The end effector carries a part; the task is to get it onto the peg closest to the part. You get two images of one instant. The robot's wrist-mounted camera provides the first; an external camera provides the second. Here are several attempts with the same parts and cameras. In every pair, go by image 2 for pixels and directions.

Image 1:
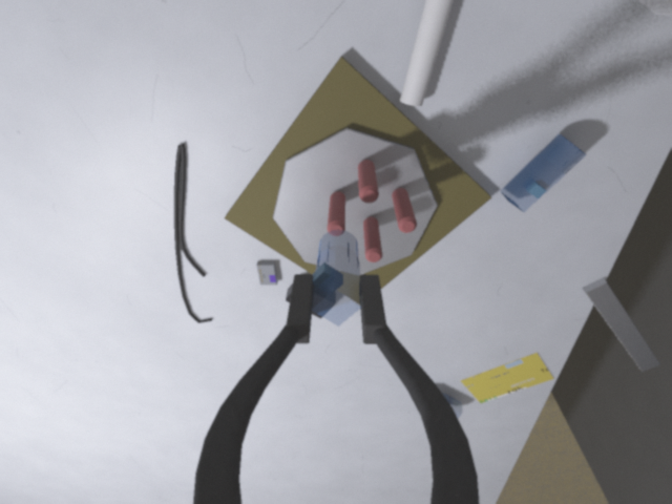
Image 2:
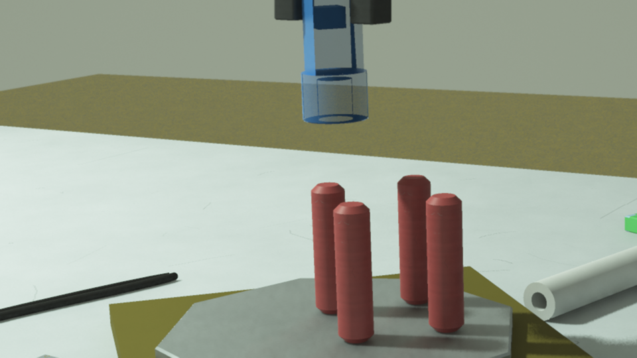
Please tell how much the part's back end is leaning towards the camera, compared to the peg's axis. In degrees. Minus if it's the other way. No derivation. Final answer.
0

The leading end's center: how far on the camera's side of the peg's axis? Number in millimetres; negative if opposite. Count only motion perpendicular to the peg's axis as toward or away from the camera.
-1.4

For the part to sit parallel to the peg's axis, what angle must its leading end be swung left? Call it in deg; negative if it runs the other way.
0

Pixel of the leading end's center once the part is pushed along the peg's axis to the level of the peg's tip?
(338, 183)

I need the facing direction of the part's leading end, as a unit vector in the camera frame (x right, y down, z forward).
[0.04, 0.98, 0.20]

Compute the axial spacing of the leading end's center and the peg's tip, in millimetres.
22.1 mm

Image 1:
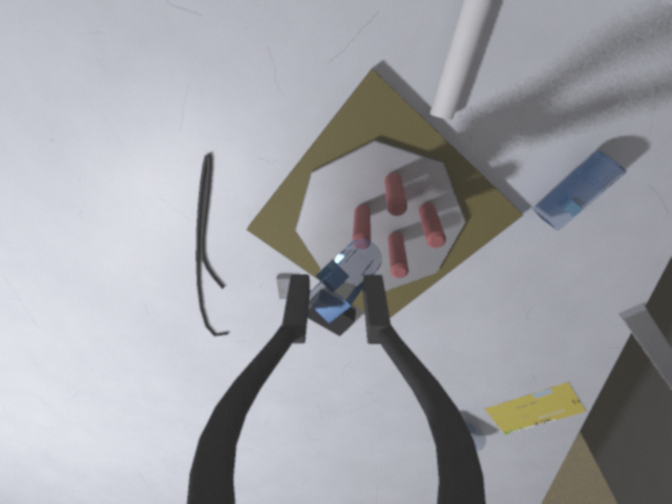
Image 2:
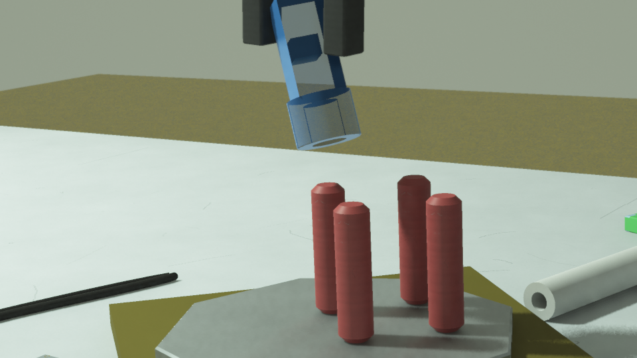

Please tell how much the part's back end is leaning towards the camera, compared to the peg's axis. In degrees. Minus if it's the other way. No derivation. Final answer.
-17

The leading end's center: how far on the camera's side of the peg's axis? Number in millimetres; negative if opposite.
0.9

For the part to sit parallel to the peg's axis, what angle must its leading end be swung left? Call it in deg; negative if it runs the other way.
11

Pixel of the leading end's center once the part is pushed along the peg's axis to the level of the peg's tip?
(331, 184)

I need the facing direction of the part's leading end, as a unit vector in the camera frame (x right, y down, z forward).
[0.23, 0.97, -0.09]

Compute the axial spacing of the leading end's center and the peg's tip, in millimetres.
14.6 mm

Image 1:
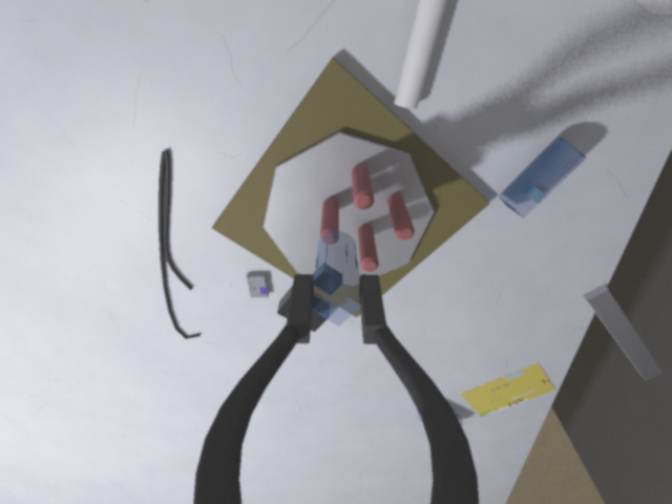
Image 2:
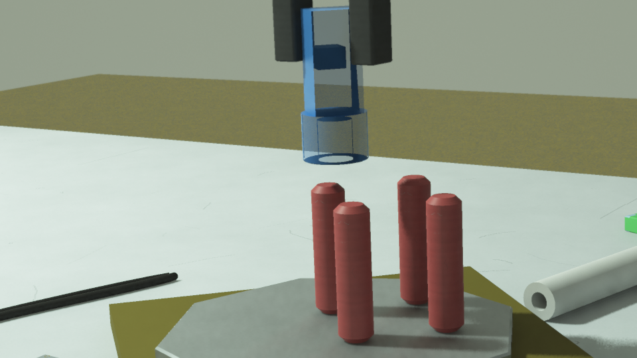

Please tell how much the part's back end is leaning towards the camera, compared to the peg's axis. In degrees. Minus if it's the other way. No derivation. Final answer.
0

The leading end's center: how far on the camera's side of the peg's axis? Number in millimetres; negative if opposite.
2.8

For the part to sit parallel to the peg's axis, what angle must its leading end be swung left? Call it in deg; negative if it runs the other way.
0

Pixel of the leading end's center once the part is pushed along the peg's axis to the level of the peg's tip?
(337, 185)

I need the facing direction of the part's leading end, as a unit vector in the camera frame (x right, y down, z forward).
[0.04, 0.98, 0.20]

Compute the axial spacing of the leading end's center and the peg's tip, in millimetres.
9.2 mm

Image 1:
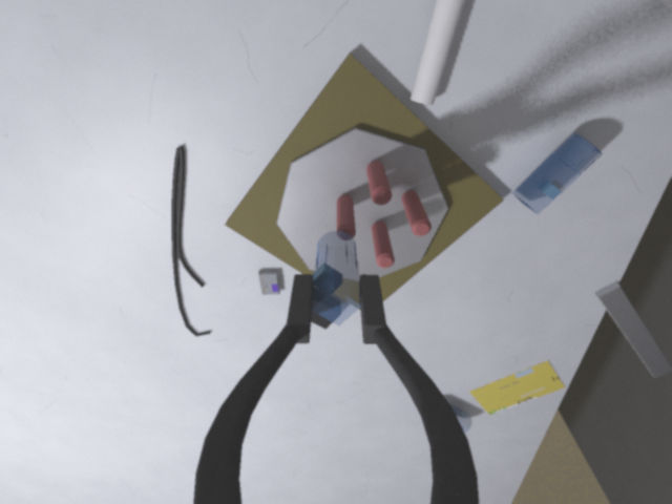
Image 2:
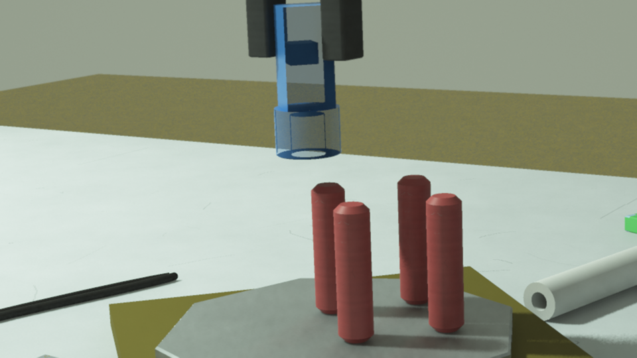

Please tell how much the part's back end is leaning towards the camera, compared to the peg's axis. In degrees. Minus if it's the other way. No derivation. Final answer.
0

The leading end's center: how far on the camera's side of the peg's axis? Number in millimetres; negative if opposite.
-1.6

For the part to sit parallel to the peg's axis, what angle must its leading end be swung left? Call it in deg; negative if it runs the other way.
0

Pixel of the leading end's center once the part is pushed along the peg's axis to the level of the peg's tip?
(310, 184)

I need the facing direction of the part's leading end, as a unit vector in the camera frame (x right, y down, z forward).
[0.04, 0.98, 0.20]

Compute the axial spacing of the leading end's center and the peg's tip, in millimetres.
10.5 mm

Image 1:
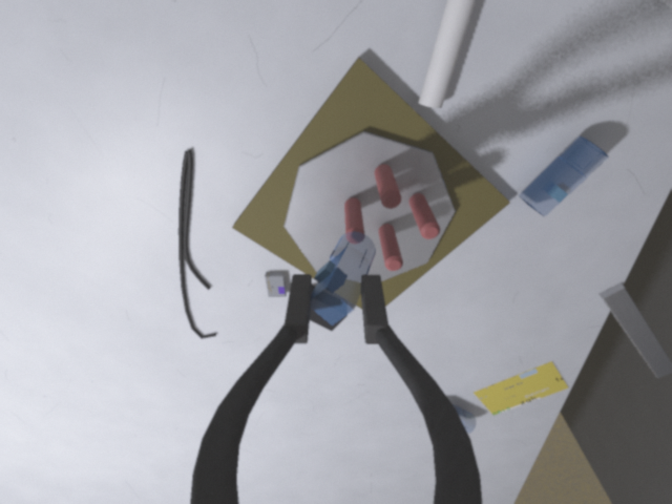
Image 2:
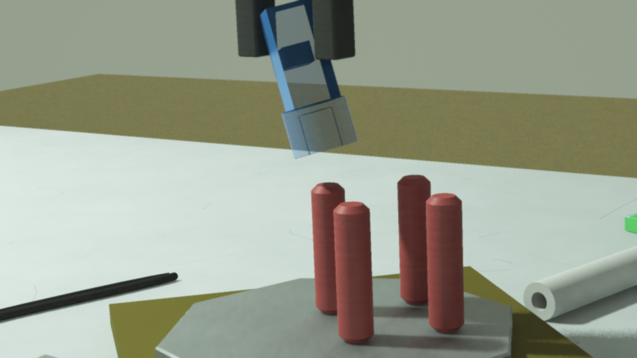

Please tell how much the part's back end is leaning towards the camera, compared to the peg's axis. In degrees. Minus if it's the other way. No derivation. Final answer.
-10

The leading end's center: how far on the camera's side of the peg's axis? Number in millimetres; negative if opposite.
0.0

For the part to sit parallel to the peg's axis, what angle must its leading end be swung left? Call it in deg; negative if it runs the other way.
14

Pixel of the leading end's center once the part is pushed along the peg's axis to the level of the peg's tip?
(327, 184)

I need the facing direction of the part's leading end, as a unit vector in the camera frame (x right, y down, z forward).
[0.27, 0.96, 0.02]

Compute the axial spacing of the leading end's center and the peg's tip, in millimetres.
11.8 mm
